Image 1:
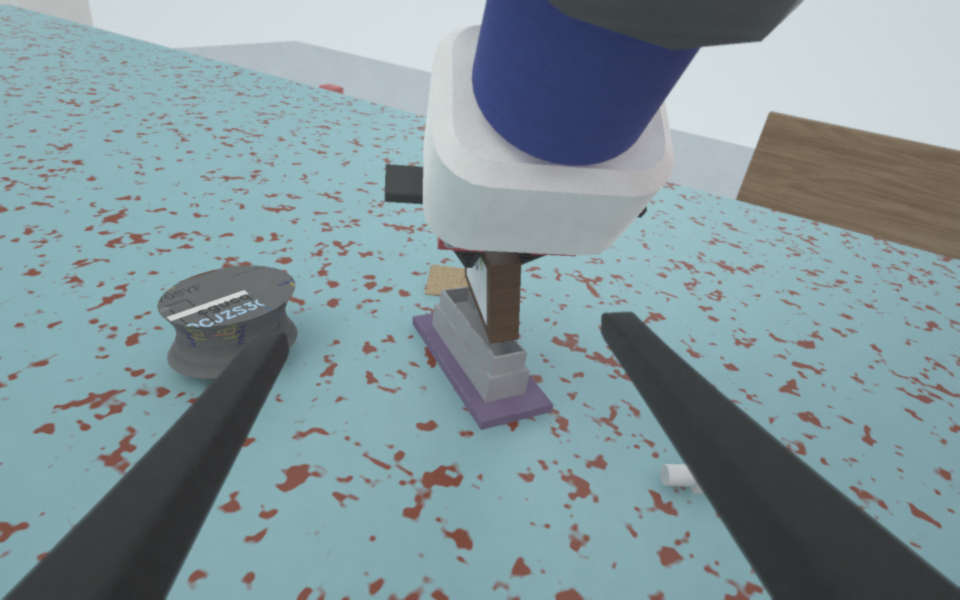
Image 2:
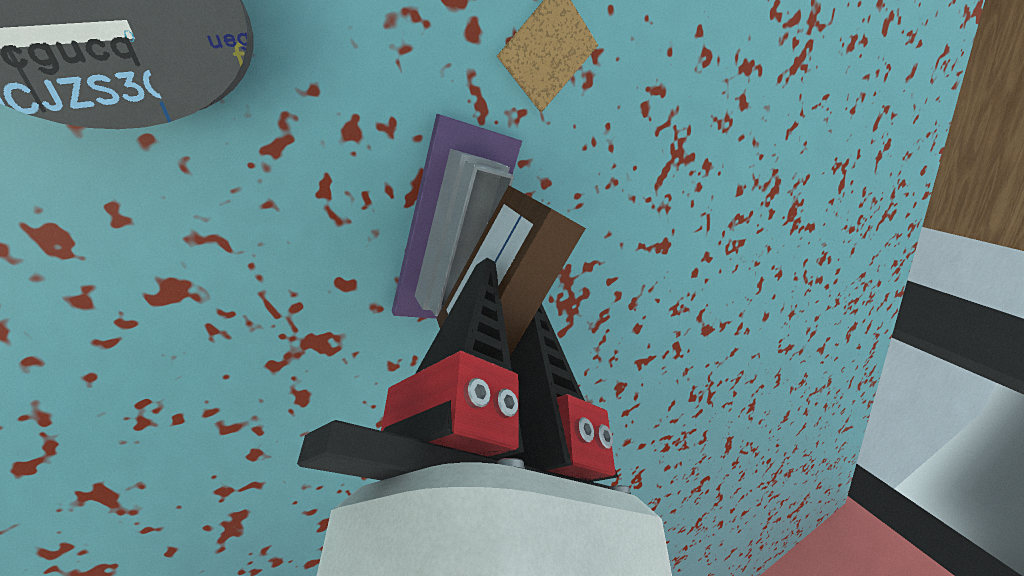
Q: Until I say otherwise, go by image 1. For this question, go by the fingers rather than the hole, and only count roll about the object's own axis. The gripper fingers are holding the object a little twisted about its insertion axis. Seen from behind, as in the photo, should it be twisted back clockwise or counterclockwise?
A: Clockwise
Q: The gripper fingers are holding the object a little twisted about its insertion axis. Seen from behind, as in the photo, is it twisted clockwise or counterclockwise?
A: Counterclockwise
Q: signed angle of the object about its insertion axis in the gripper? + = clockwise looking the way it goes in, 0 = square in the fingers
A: -6°
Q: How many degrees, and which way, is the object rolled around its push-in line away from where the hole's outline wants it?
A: 14° clockwise.
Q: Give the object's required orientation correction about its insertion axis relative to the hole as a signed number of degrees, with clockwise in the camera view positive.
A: -14°
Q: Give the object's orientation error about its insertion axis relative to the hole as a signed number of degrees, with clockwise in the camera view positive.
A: 14°
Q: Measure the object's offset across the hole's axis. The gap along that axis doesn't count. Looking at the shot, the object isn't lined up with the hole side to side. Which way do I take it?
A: Left
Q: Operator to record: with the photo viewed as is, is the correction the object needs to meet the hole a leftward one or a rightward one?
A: Leftward
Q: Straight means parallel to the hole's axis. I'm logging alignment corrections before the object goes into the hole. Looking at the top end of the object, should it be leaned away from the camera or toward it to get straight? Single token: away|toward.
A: away
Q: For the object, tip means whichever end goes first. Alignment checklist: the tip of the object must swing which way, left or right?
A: left
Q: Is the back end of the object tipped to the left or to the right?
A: left
